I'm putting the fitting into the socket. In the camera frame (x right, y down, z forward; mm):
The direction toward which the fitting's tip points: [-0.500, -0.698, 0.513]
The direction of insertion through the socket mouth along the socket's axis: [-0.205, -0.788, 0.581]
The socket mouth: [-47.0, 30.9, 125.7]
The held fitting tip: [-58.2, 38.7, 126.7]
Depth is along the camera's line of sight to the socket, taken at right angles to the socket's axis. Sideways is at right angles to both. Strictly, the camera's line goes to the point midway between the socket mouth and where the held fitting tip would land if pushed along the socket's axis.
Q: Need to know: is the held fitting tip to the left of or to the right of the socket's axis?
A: left

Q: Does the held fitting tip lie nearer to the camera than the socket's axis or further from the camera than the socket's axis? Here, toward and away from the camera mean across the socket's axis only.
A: further

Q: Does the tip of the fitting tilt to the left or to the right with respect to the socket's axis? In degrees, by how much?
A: 17.2° left
